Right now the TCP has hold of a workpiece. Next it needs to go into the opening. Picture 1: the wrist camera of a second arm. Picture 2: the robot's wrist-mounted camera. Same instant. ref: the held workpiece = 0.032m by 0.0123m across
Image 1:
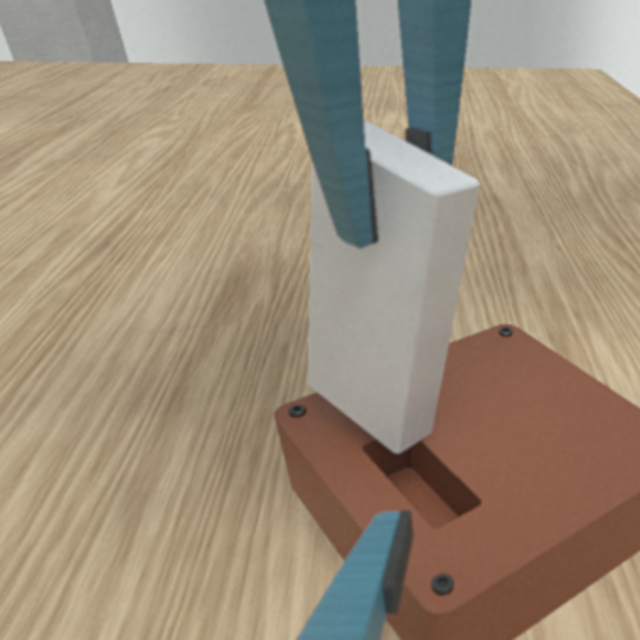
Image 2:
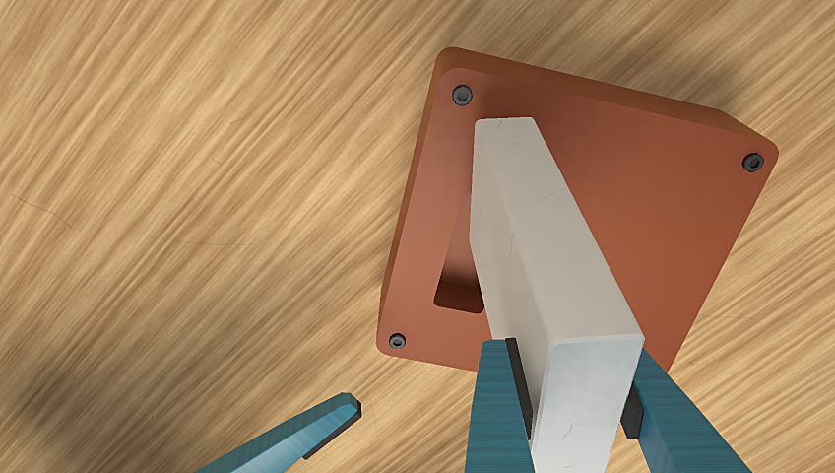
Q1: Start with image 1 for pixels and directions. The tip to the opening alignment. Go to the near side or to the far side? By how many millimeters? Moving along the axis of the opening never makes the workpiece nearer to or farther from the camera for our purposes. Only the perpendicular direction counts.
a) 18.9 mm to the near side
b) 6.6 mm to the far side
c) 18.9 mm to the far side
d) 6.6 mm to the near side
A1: a
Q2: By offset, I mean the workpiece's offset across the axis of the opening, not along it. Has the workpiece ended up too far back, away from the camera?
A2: Yes
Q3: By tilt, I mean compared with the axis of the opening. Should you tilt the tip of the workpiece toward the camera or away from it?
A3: toward
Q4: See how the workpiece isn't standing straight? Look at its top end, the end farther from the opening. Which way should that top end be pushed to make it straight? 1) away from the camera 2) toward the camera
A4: 1
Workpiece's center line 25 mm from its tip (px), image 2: (523, 254)
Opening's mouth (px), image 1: (419, 473)
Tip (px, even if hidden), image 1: (368, 407)
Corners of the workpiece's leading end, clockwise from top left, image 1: (308, 384), (344, 367), (430, 432), (396, 454)
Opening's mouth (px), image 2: (474, 255)
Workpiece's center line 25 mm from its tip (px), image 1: (377, 322)
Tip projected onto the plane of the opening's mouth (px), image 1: (371, 426)
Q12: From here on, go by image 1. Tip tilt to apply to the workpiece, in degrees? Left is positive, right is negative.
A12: -10°
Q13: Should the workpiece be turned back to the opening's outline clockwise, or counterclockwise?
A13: clockwise
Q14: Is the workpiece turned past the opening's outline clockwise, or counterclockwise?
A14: counterclockwise
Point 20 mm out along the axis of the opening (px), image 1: (414, 404)
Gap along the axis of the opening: 5.9 mm
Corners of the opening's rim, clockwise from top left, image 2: (465, 188), (519, 200), (481, 315), (432, 305)
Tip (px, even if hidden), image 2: (499, 183)
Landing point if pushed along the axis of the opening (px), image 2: (496, 174)
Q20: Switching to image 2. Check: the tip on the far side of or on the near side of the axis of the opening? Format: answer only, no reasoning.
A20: Near side
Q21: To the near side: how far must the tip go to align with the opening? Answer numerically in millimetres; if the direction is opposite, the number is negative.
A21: -19.3
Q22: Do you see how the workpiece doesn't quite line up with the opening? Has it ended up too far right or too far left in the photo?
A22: It's ended up too far right.
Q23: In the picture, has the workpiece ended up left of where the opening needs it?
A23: No
